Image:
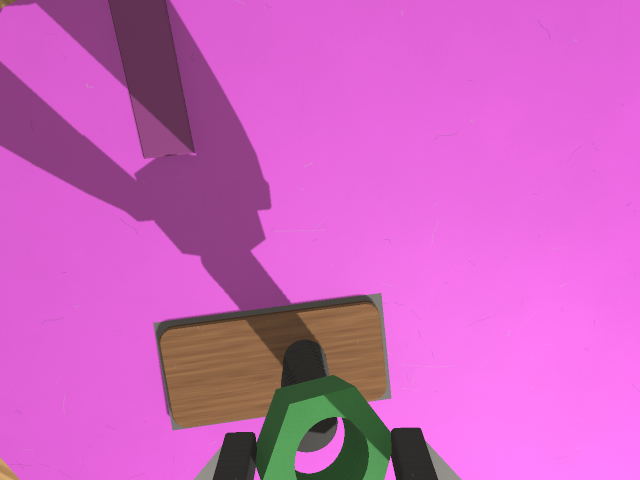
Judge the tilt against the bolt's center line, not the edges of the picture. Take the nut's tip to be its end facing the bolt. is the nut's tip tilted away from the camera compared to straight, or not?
yes

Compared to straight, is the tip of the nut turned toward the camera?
No

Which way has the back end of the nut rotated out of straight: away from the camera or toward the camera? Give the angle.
Toward the camera, 15°

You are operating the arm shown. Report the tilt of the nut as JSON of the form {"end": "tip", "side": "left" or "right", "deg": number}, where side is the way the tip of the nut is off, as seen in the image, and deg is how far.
{"end": "tip", "side": "left", "deg": 16}

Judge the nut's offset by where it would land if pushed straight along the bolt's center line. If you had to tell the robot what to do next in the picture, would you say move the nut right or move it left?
I'd say move it left.

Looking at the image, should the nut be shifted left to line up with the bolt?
Yes

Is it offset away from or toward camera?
Toward

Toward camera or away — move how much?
2.3 mm away from the camera.
